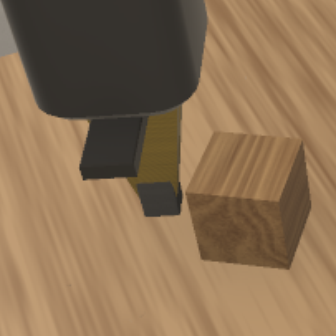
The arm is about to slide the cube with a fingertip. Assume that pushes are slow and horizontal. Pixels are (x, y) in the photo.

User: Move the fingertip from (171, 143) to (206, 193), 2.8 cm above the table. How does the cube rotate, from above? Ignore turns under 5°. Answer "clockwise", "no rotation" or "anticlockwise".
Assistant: anticlockwise
